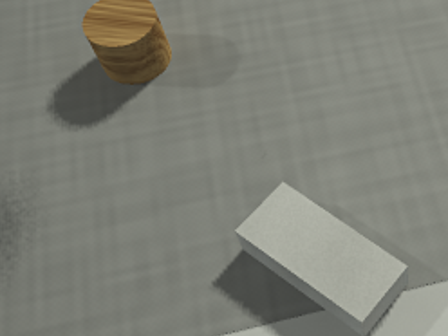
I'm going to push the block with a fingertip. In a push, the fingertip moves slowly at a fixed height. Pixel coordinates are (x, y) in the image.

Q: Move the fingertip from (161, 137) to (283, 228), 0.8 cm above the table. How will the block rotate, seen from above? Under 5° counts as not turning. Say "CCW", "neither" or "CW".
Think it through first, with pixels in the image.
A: In the image, it goes mostly right.
The center of mass is at (322, 257).
The push's line passes through the center of mass.
Pushing right, through the center of mass, slides it with almost no turn.
Answer: neither
